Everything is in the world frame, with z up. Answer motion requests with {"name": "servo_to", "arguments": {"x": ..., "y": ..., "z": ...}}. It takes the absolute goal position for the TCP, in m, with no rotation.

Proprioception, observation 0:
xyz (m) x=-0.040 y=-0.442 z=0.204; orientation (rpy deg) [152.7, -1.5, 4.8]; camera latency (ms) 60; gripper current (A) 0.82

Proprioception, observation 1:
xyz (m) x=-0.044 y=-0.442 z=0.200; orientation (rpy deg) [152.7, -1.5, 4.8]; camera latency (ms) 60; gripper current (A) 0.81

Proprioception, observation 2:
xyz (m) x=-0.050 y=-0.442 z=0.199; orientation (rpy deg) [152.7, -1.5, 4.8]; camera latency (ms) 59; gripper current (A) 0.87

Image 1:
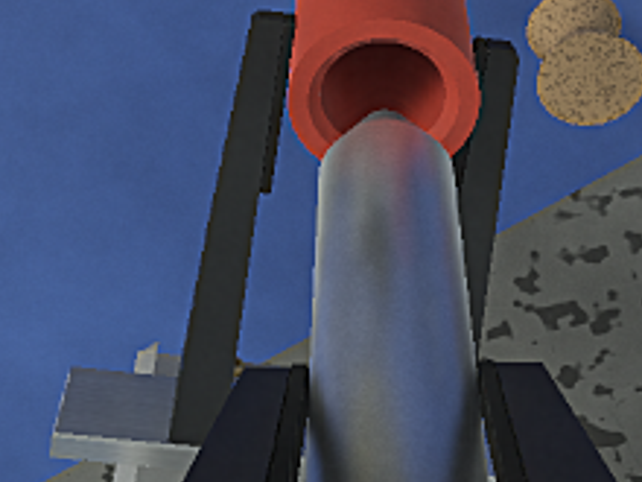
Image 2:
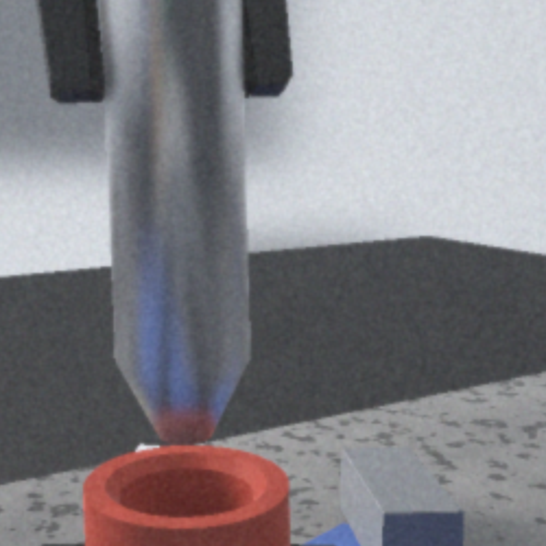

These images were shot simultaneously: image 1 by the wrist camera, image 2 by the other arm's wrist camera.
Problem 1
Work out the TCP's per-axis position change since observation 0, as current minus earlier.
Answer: x=-0.010 y=0.000 z=-0.005
